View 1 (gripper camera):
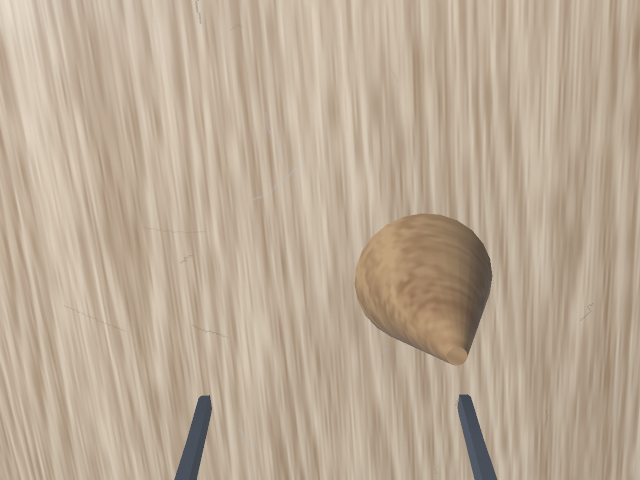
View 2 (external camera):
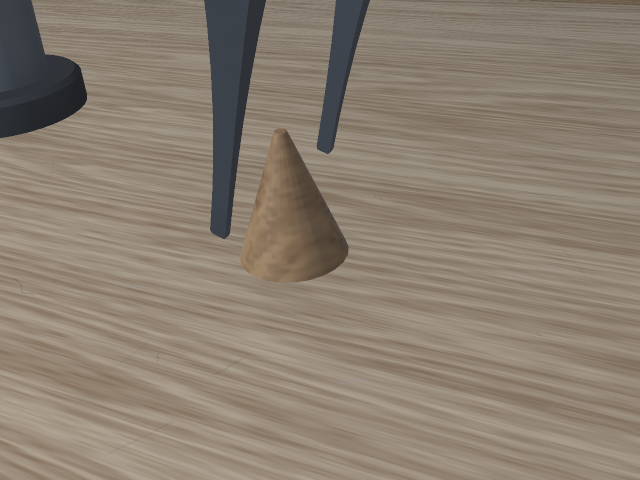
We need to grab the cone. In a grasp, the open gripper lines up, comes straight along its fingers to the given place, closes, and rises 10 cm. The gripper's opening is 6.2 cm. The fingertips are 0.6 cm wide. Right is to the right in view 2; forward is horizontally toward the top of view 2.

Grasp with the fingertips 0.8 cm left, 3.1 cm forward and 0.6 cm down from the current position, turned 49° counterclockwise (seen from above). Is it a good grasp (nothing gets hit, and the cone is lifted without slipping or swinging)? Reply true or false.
false
